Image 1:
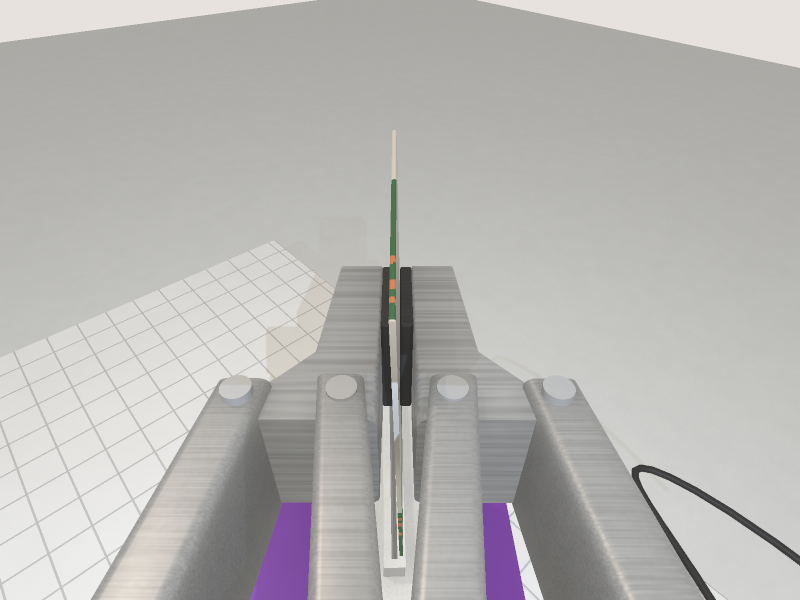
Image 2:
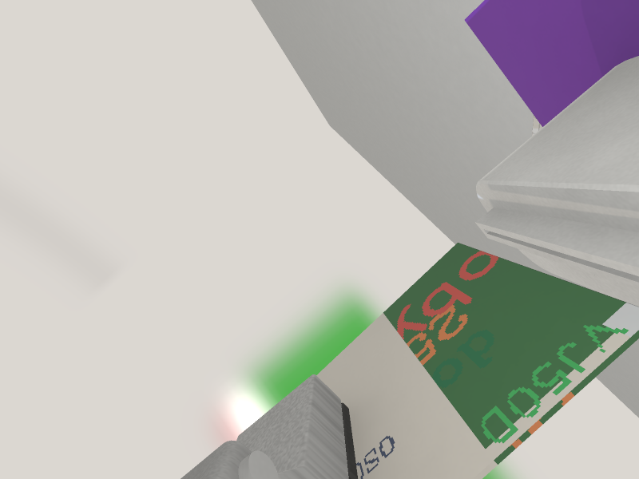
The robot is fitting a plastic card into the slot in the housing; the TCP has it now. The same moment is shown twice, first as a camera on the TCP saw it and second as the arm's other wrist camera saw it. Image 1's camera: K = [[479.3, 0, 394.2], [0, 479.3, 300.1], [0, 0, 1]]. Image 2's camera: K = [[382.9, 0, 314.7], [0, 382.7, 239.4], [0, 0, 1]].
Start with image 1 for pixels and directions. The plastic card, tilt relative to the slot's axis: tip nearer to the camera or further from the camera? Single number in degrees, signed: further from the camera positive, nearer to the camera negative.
3
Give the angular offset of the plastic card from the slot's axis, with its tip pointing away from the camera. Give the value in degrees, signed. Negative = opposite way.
3
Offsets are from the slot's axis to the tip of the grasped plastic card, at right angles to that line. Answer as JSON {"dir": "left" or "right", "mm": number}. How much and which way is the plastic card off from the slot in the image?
{"dir": "right", "mm": 2.3}
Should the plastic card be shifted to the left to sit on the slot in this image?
Yes
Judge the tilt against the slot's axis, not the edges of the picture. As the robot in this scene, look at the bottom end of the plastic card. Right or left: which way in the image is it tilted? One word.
right
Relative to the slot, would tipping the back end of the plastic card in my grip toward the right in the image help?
Yes
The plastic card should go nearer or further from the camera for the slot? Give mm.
Further, 1.4 mm.
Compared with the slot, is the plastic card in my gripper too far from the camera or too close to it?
It's too close to the camera.
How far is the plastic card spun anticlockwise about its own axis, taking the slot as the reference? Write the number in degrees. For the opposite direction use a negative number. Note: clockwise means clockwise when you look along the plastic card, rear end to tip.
-1
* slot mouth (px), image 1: (392, 462)
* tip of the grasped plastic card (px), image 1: (400, 456)
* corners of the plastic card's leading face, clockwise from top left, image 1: (399, 383), (401, 383), (403, 550), (399, 550)
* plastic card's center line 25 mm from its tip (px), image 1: (399, 407)
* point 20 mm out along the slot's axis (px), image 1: (394, 423)
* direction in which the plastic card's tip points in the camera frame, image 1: [0.02, 0.72, 0.70]
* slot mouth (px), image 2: (550, 251)
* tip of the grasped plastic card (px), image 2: (522, 266)
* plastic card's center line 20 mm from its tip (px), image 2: (445, 337)
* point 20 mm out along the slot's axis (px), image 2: (468, 317)
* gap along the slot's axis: 6.2 mm
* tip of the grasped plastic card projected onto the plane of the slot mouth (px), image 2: (549, 245)
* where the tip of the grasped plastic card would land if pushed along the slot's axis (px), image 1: (400, 467)
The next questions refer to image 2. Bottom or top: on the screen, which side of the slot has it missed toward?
top
